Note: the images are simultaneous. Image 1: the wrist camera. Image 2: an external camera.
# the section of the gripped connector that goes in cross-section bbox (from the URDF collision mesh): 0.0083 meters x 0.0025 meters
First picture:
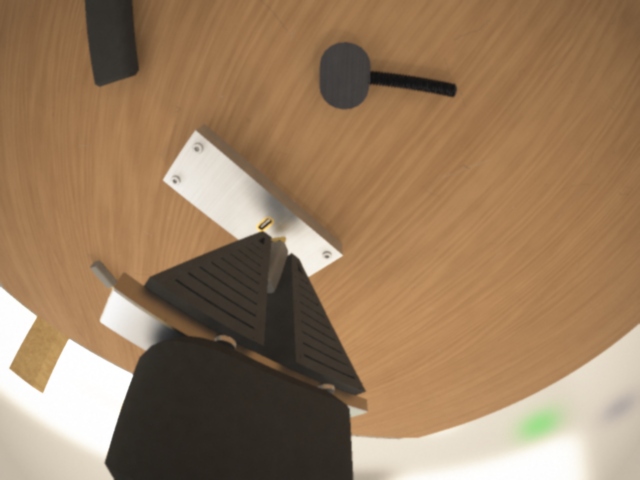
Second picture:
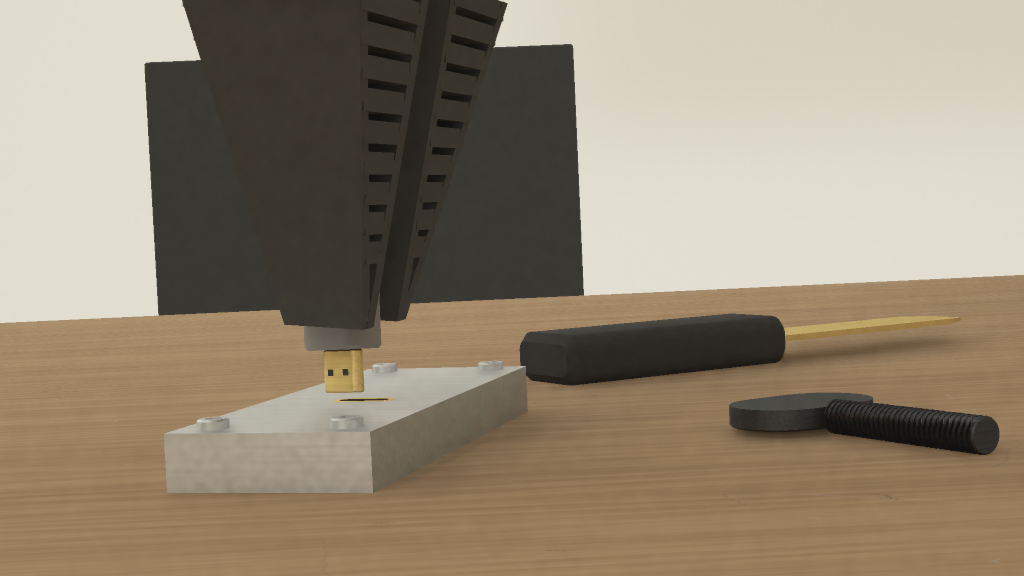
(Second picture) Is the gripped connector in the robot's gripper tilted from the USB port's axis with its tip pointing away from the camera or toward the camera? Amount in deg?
5° toward
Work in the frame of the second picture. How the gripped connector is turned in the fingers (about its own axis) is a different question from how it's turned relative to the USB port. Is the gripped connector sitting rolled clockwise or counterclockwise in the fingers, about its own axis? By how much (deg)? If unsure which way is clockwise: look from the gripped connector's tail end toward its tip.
28° clockwise
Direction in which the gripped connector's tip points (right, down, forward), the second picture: [0.04, 1.00, -0.03]
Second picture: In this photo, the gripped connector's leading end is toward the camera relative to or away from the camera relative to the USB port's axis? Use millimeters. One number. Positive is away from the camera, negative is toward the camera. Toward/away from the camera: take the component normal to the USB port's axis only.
-9
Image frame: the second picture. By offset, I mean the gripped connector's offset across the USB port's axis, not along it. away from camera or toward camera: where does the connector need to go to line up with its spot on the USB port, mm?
away from camera, 9 mm
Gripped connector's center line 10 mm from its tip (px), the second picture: (342, 330)
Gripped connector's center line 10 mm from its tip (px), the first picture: (273, 252)
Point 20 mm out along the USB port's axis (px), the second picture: (358, 280)
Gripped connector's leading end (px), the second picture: (344, 392)
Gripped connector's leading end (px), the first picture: (278, 239)
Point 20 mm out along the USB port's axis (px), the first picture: (254, 253)
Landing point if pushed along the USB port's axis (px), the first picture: (279, 235)
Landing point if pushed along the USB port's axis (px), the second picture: (345, 407)
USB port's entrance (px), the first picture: (264, 224)
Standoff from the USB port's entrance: 2 mm
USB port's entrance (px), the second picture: (364, 399)
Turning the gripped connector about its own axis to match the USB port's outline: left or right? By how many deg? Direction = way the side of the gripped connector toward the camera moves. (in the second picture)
28° right
